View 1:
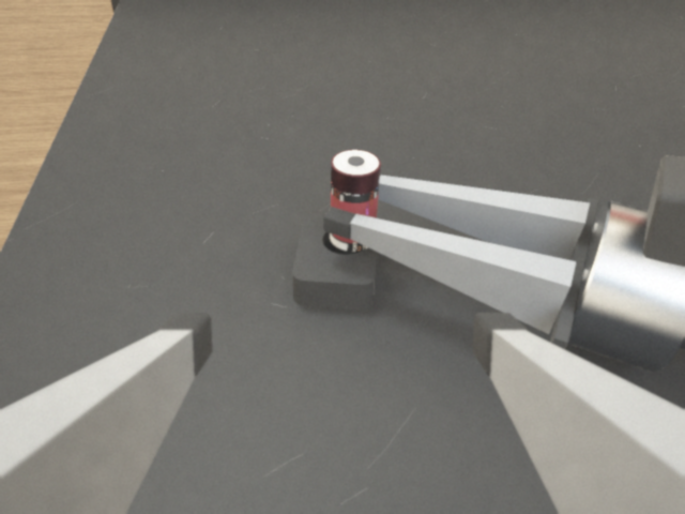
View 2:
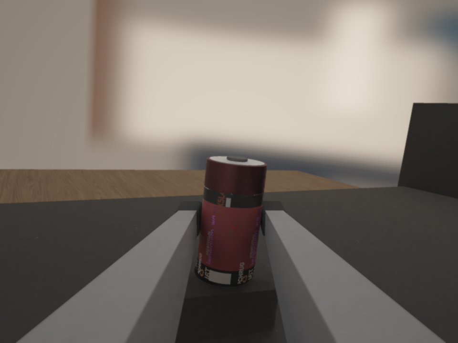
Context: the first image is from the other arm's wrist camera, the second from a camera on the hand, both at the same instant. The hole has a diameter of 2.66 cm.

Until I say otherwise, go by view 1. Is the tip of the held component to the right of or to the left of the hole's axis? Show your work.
Lower end at (352, 237), hole at (345, 240)
Gap along the axis ≈ 3.0 mm
Pushed straight in, it lands at (352, 241)
Its miss has a component of 7.3 px to the right
Scale that way ≈ 1.72 px/mm
Offset = 7.3 / 1.72 = 4.2 mm
Final answer: Right
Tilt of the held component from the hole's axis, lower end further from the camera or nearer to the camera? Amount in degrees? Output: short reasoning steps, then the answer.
If it were straight, the held component would be seen about 52° from end-on
It's seen about 52° from end-on
Its tail end leans 52 - 52 = 0°
Final answer: 0°
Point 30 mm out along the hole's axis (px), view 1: (346, 197)
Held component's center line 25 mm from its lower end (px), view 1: (354, 201)
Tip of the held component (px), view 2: (225, 270)
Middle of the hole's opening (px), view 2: (222, 271)
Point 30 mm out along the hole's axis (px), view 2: (229, 209)
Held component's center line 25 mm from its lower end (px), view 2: (231, 216)
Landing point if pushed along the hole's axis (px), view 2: (224, 276)
